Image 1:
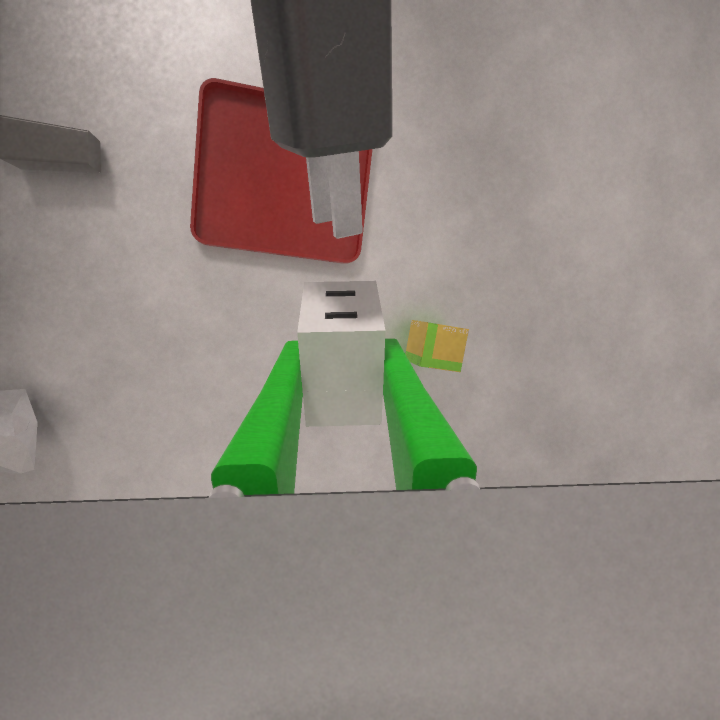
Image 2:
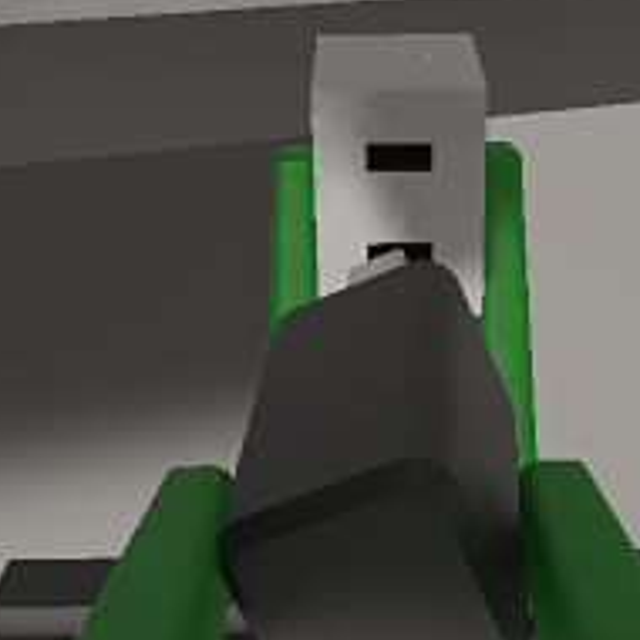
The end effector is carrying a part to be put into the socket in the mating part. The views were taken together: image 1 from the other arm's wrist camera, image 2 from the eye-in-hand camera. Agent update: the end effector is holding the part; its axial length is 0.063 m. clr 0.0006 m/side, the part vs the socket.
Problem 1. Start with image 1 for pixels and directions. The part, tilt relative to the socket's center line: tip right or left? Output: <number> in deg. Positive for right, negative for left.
3.1
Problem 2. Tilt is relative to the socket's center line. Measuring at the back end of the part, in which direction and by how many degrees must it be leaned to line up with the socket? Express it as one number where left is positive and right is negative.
-3.1°
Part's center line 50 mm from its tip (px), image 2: (382, 533)
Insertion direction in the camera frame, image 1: [0.01, 0.83, 0.56]
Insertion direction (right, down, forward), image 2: [-0.01, -0.51, 0.86]
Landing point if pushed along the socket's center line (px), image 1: (339, 312)
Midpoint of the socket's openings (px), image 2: (399, 207)
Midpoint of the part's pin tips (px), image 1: (336, 228)
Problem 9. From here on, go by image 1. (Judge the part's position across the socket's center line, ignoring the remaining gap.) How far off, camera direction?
5.0 mm too close to the camera.
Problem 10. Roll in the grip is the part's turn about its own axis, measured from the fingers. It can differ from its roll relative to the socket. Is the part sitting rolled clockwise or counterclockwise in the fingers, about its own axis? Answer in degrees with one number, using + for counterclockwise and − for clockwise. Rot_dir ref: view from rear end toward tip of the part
22.9
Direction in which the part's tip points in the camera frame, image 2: [0.04, -0.51, 0.86]
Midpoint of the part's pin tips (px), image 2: (400, 311)
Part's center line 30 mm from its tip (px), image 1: (324, 72)
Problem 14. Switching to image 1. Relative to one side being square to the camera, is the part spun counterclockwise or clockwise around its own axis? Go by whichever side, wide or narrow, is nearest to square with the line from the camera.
Counterclockwise
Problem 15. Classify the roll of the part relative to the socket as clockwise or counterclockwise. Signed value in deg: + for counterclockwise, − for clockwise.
22.9
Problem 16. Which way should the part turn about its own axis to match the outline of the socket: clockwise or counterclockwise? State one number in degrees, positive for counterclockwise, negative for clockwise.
-22.9
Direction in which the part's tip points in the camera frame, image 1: [0.06, 0.82, 0.56]
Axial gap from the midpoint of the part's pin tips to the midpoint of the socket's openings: 22.0 mm
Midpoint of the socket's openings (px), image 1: (340, 303)
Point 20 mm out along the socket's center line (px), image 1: (338, 229)
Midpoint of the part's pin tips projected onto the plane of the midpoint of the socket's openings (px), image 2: (396, 246)
